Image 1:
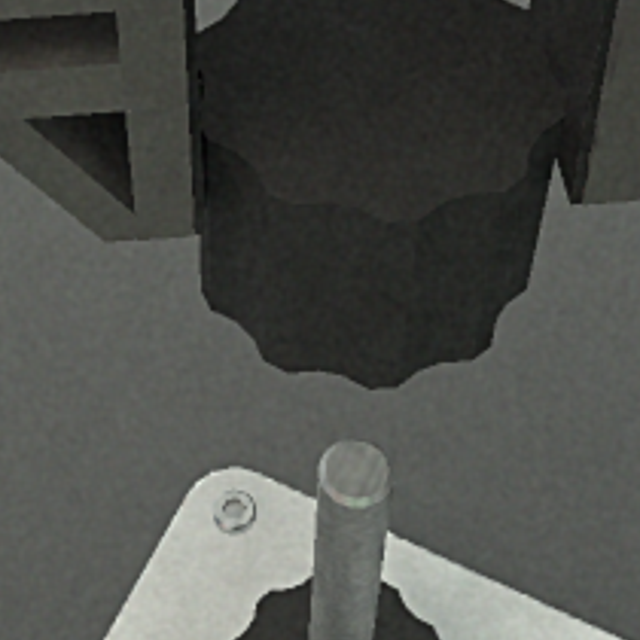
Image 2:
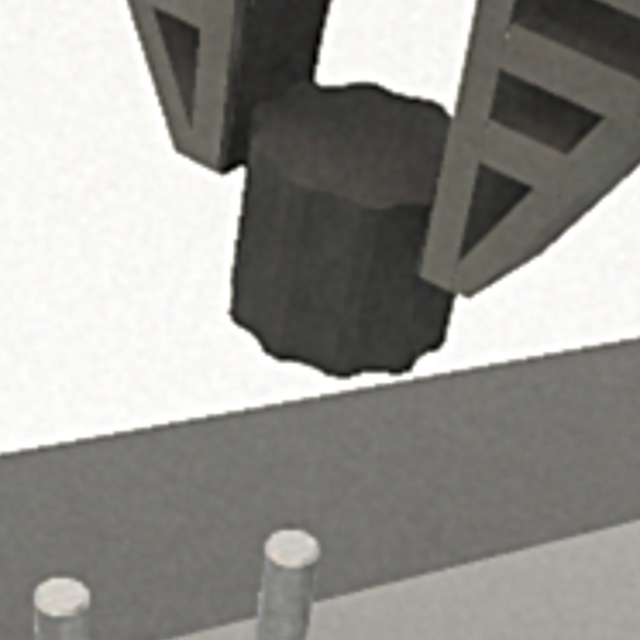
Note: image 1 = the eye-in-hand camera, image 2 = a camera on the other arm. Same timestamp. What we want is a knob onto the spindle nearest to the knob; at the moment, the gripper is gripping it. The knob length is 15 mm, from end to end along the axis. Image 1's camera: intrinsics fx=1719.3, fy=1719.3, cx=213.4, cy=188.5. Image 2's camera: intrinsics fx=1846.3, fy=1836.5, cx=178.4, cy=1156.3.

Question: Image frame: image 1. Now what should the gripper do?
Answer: Swing the knob's back end 4 degrees to the near side, pivoting on its leading end. Move the knob 0.9 mm right and 2.9 mm to the near side. Then guide it straight on.
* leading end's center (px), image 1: (361,247)
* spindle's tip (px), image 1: (356,469)
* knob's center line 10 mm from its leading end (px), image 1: (371,135)
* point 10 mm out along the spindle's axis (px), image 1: (363,400)
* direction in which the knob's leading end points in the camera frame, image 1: [0.01, 0.64, 0.77]
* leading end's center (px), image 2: (337,312)
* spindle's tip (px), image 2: (293,544)
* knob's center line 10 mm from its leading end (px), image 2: (358,201)
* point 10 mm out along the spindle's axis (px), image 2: (304,458)
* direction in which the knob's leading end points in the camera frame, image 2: [-0.11, 0.55, 0.83]
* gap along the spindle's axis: 23.3 mm
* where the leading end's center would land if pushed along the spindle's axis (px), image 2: (308,527)
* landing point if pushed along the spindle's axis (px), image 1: (346,431)
